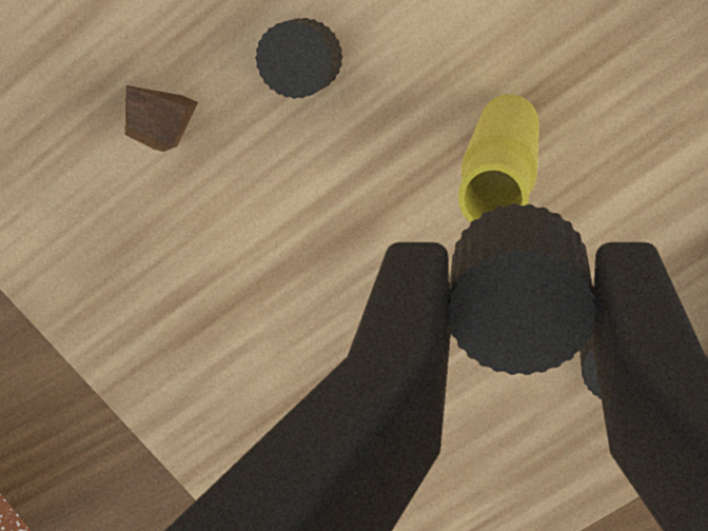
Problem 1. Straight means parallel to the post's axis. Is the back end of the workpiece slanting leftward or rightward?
It slants rightward.

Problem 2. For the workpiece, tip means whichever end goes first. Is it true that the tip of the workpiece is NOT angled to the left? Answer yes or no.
no

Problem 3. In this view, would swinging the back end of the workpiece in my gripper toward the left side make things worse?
No

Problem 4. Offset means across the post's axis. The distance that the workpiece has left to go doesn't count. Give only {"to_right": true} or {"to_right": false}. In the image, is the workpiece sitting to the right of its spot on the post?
{"to_right": true}

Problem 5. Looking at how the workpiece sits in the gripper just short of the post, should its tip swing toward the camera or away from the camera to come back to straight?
Its tip should swing 10.9° away from the camera.

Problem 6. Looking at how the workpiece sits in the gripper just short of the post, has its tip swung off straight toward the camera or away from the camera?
Its tip has swung 10.9° toward the camera.

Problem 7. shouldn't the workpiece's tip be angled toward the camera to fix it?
no

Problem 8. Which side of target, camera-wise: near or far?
Near.
